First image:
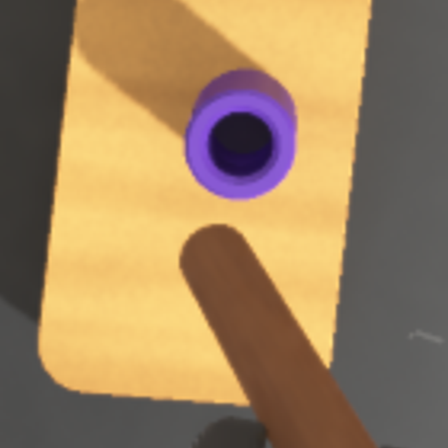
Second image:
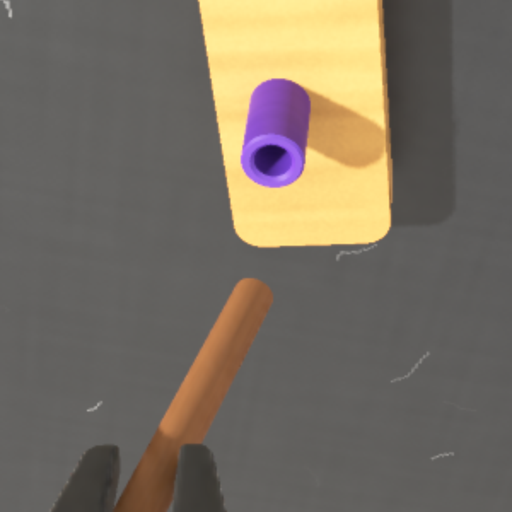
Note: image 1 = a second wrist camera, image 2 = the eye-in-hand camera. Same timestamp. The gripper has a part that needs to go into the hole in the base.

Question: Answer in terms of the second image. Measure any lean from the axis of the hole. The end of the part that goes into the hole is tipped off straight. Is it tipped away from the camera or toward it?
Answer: away
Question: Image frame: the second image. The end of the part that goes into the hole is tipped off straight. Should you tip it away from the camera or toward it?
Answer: toward
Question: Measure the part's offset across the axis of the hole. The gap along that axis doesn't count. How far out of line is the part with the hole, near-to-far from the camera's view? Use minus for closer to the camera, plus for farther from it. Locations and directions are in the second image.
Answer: -3.3 mm
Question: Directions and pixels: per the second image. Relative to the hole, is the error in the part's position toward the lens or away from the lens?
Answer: Toward the lens
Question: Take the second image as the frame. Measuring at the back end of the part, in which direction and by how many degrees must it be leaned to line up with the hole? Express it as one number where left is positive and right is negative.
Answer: -13°
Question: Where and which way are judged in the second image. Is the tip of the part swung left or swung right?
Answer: It's swung right.
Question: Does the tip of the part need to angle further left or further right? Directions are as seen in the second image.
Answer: Further left
